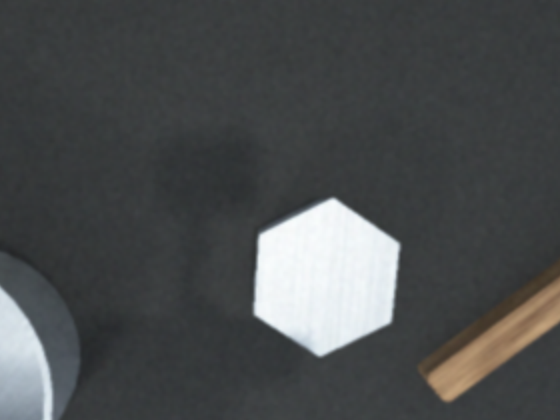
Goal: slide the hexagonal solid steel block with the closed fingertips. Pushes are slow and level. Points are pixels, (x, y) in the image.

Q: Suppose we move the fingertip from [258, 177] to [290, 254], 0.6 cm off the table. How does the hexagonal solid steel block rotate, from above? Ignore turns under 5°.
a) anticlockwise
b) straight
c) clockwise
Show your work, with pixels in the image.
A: In the image, it goes mostly down.
The center of mass is at [320, 273]. Projected to the push's height, it's at [316, 269].
The push's line passes left of the center of mass.
Pushing down, left of the center of mass, turns it counterclockwise.
Answer: a
